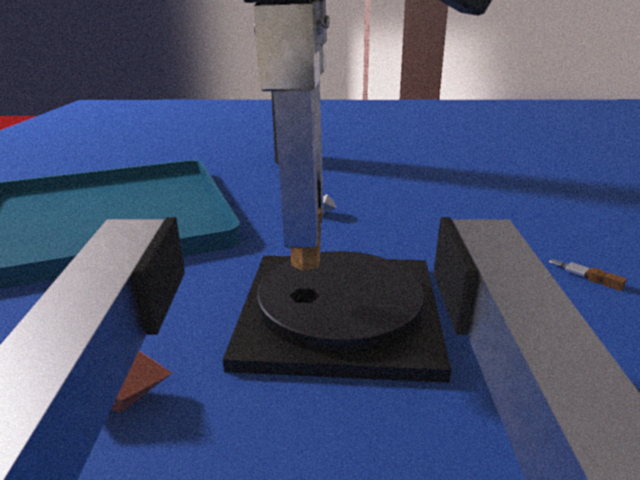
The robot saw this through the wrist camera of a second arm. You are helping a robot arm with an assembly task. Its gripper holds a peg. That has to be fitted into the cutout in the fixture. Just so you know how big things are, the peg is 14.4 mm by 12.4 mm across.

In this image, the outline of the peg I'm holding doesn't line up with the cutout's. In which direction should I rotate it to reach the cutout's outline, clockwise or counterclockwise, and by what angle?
Clockwise, 23°.
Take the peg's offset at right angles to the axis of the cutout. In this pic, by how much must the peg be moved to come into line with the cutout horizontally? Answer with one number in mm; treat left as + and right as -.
+0.9 mm
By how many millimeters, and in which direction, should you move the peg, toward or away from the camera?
1.7 mm away from the camera
